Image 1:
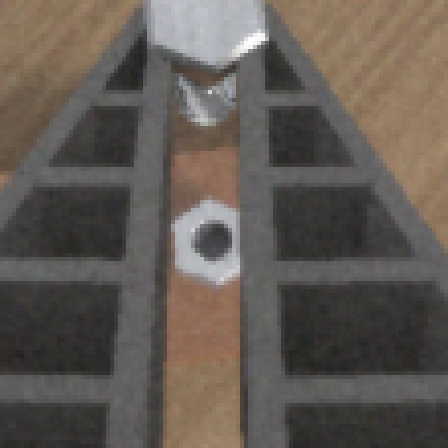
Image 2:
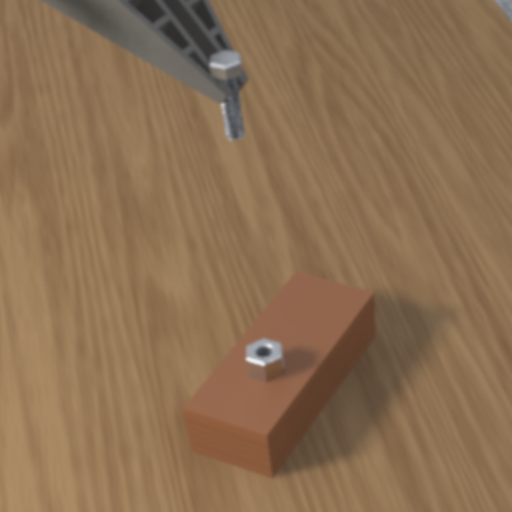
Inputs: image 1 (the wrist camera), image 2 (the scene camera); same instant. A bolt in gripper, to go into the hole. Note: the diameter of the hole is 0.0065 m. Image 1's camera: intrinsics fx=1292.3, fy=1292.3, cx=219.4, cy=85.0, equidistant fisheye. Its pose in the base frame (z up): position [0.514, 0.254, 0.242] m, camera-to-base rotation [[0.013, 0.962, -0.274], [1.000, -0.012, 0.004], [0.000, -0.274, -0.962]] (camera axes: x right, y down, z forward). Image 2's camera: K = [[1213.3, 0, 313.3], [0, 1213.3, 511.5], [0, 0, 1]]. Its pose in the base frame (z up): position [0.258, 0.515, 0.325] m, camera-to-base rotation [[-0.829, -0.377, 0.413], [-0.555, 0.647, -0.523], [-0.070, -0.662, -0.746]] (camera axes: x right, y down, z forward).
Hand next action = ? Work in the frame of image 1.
It's lined up and straight, so guide it straight in.
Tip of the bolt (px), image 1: (207, 96)
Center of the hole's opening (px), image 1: (212, 240)
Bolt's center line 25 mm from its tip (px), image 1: (204, 12)
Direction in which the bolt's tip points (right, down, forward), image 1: [0.00, 0.27, 0.96]
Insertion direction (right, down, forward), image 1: [0.00, 0.27, 0.96]
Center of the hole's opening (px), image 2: (263, 350)
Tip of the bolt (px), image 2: (235, 135)
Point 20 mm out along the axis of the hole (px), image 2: (258, 308)
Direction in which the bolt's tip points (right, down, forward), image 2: [0.07, 0.66, 0.75]
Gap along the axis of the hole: 88.7 mm
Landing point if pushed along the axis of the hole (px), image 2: (263, 350)
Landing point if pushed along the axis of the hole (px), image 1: (212, 239)
